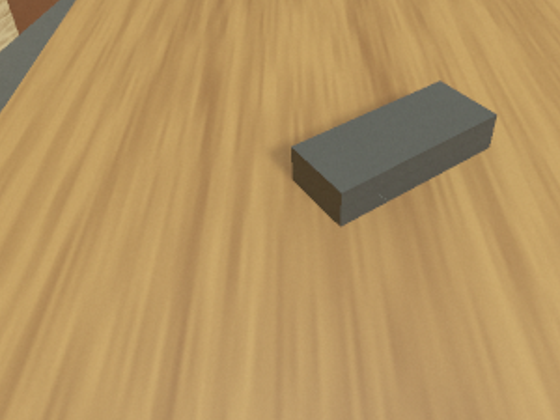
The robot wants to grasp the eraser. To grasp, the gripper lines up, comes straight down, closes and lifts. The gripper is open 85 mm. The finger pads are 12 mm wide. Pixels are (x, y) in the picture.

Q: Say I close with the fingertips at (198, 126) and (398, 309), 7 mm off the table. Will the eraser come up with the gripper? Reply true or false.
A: false
